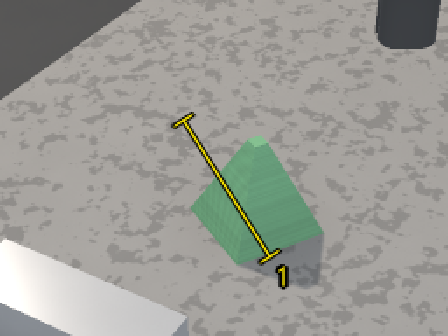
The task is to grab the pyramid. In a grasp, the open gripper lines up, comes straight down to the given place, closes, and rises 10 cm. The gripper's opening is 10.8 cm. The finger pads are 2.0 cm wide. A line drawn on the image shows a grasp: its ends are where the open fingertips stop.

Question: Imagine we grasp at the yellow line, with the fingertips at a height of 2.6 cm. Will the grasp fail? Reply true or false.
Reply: false
